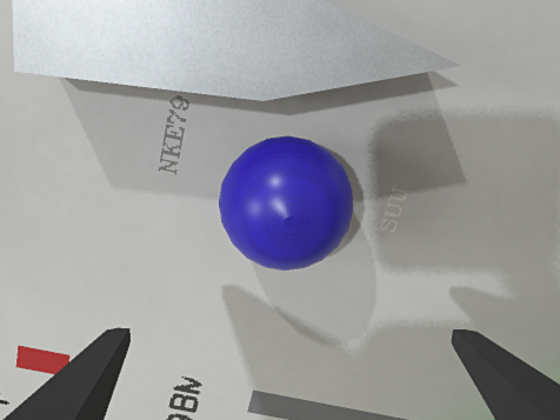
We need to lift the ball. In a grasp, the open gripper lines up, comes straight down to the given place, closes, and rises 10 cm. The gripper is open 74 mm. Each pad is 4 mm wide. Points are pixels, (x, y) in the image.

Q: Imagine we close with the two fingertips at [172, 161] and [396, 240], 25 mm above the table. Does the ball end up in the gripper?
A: Yes.
